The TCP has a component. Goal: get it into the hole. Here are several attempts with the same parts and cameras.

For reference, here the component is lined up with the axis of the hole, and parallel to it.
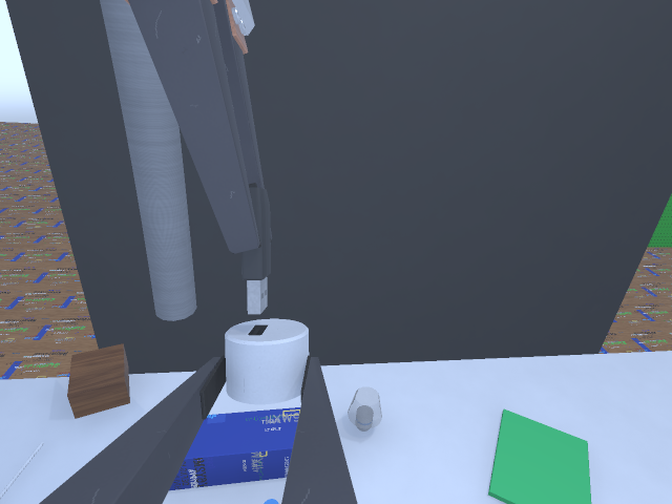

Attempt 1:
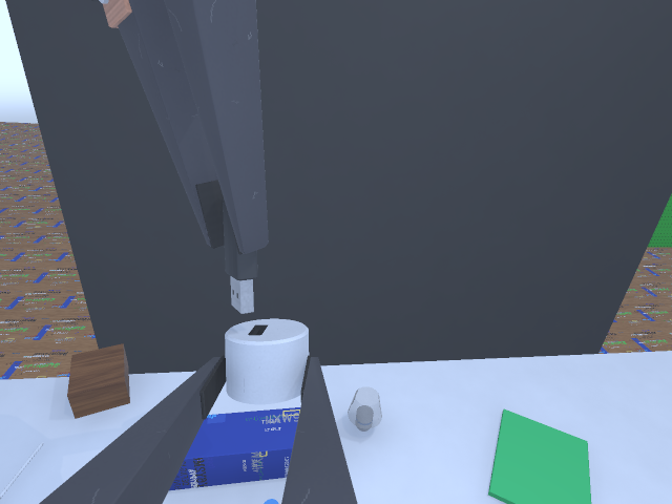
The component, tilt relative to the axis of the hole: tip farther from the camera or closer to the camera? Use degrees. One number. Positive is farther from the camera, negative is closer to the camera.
3
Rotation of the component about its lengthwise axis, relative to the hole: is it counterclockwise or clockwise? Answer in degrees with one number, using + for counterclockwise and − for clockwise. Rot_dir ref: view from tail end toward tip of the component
31
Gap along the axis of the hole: 7.5 mm

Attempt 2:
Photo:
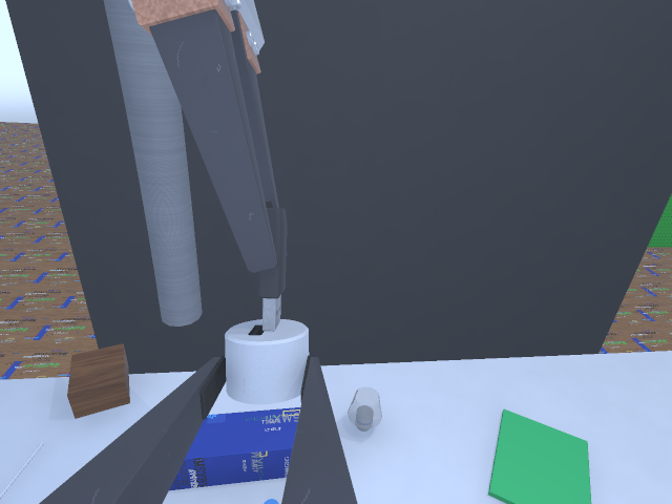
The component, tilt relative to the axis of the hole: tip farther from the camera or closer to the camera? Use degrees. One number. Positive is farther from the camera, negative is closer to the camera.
2
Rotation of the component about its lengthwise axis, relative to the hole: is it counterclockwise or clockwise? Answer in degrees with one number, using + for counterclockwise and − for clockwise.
0
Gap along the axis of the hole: 0.4 mm

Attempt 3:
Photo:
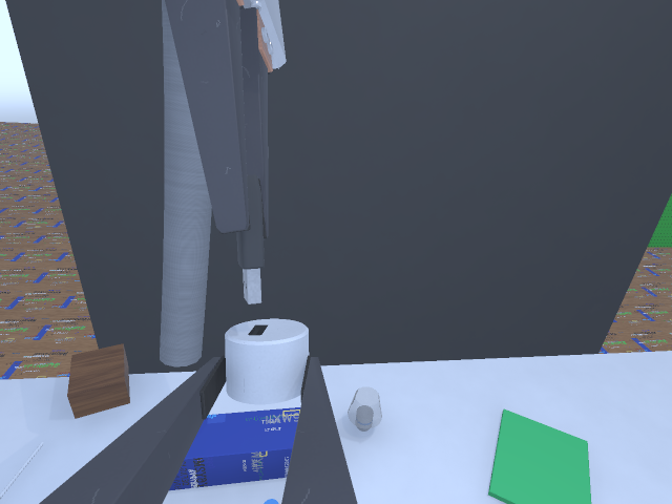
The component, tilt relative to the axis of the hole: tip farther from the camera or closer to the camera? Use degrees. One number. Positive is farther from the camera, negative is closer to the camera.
-1
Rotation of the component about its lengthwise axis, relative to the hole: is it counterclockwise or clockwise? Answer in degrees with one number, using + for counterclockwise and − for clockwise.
21
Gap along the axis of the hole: 10.9 mm
